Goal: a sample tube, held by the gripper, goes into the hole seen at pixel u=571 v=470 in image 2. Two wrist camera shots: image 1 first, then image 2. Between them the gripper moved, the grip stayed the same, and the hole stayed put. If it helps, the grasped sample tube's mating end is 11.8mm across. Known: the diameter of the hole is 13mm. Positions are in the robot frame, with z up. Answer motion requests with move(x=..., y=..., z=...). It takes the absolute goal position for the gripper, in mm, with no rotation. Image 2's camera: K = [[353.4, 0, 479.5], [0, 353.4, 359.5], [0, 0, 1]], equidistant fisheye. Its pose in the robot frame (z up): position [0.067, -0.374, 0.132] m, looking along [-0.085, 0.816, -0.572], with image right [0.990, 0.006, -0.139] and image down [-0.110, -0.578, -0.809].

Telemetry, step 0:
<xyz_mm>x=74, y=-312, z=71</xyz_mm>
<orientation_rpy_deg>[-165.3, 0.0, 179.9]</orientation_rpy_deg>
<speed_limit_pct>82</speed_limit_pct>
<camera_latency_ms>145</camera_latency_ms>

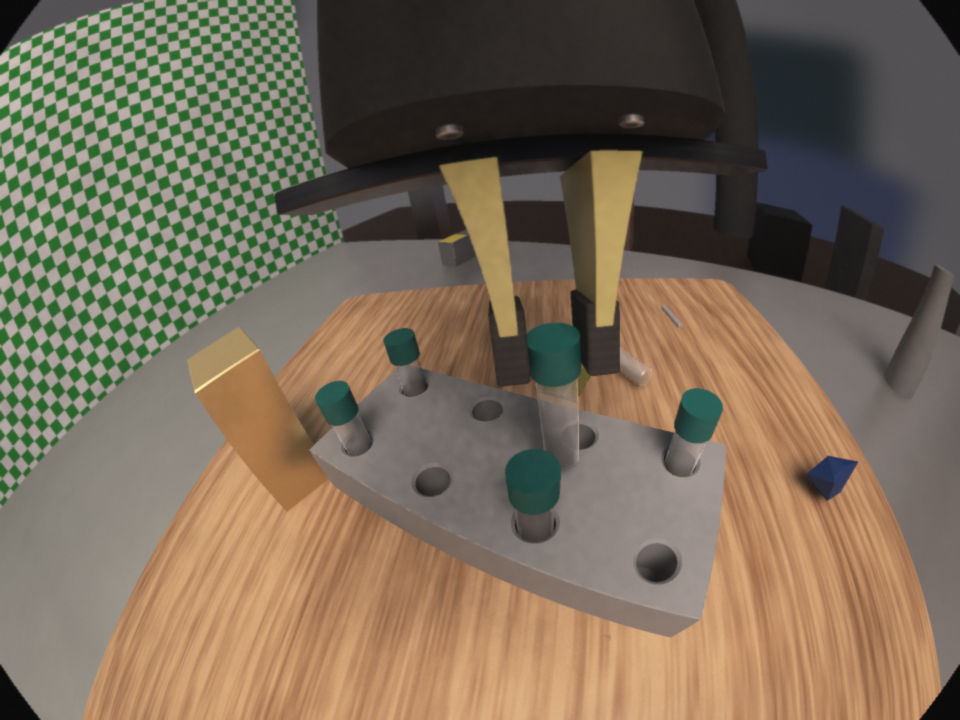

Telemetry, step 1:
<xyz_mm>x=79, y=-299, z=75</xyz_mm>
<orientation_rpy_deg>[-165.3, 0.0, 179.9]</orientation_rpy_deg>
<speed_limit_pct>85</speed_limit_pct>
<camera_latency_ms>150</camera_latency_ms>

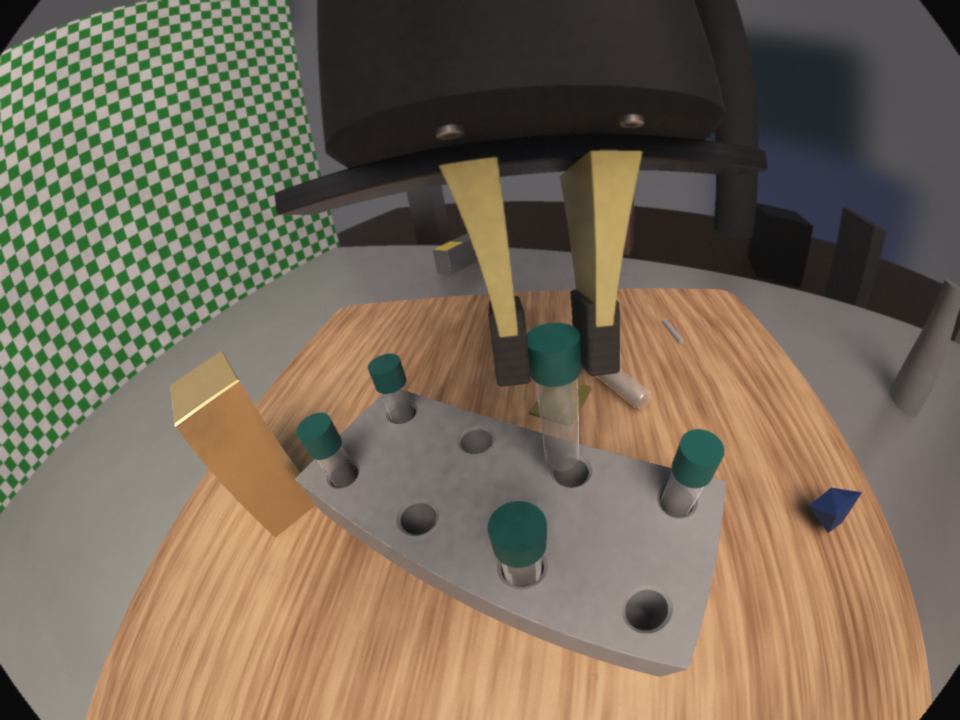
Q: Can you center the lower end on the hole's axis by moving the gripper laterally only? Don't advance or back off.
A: move(x=82, y=-299, z=75)

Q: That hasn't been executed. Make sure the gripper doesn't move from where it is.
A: move(x=79, y=-299, z=75)
